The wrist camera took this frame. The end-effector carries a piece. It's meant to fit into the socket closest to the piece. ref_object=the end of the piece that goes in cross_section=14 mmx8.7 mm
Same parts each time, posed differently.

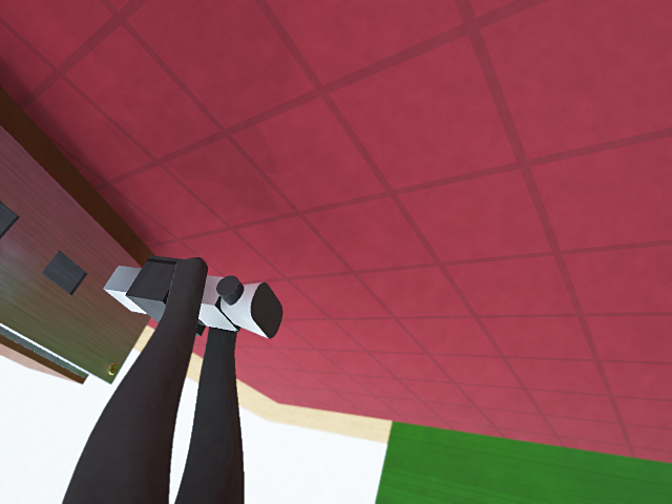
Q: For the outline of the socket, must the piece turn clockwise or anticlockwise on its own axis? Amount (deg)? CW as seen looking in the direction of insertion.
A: 0 deg

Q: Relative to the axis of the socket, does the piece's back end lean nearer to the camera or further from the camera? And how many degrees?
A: nearer, 2 deg

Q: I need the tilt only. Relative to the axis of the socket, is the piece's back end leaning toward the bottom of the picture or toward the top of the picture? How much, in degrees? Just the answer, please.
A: up, 2 deg

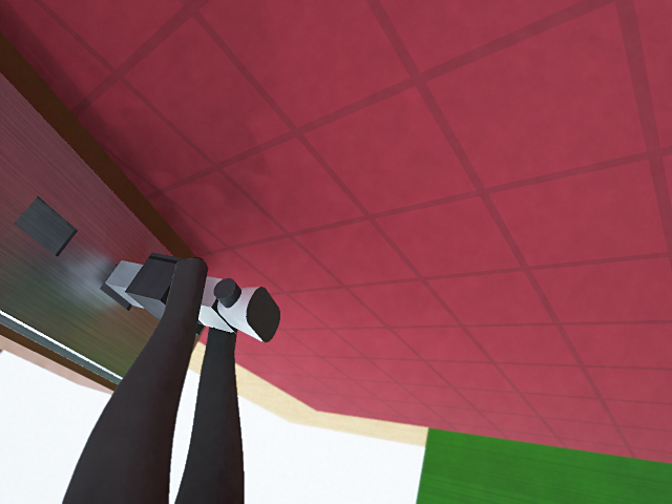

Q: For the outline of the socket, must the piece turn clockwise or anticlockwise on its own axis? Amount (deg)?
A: anticlockwise, 1 deg

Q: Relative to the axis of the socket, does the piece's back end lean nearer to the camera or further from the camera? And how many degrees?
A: nearer, 1 deg

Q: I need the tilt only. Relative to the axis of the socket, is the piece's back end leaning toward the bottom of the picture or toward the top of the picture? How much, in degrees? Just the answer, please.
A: down, 3 deg

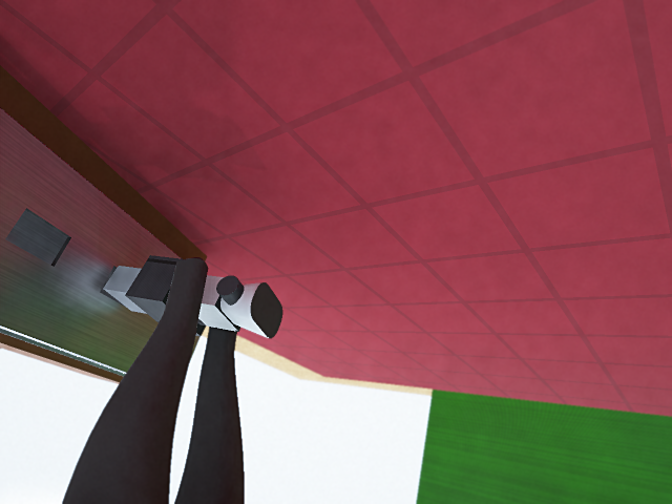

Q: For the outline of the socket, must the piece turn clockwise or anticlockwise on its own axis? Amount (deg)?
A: anticlockwise, 7 deg

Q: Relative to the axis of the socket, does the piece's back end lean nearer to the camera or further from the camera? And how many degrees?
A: 0 deg

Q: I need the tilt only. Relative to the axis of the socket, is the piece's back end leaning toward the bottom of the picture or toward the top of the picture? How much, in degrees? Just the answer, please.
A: 0 deg
